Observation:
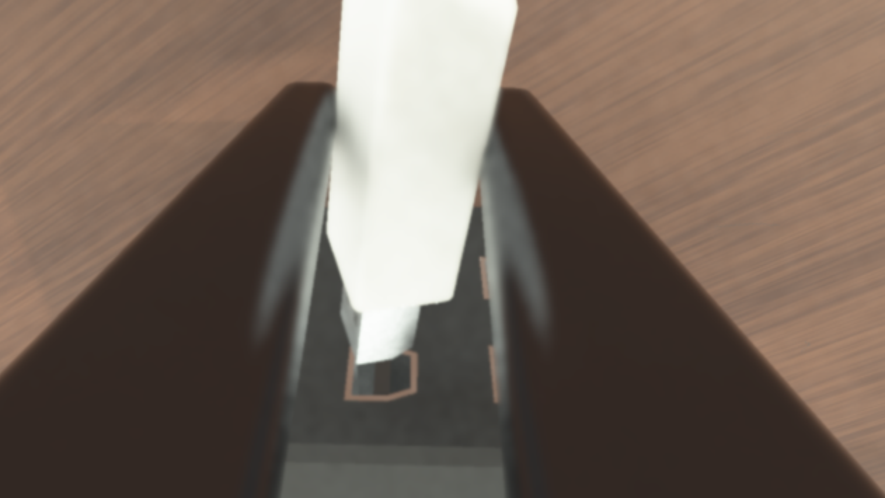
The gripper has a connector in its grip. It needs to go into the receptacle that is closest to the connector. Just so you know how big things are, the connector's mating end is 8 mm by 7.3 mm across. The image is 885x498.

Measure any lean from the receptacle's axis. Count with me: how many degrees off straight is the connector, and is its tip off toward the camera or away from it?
6 degrees, away from the camera.
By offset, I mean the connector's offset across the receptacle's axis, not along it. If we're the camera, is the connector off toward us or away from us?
toward us
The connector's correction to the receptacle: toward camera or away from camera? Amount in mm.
Away from camera, 5.5 mm.
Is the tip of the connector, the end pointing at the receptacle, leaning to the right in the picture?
No
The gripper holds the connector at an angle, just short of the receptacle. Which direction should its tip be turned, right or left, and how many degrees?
Right, 7 degrees
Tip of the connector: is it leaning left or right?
Left.
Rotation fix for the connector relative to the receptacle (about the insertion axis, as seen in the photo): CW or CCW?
CW
